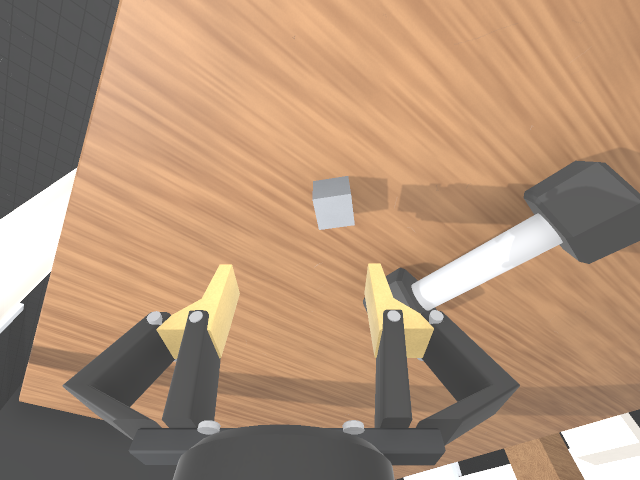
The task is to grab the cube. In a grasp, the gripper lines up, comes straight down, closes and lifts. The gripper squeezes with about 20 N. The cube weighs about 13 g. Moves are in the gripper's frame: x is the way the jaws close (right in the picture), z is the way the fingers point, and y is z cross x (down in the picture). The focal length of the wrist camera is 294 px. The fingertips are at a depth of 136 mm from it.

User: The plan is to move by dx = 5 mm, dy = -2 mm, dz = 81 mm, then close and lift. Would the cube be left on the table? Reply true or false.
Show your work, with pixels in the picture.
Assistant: Open fingertips: [269, 189] and [359, 188]
Their height above the table: 9 mm
Way in: clear.
The fingers overlap it by 15 mm from their tips.
Width at the pads: 25 mm
Once gripped, the pads press on it head-on.
Weight: about 13 g
Center of mass: [333, 202], 8 mm horizontally from the middle of where it's gripped
The pads can hold that.
Answer: false
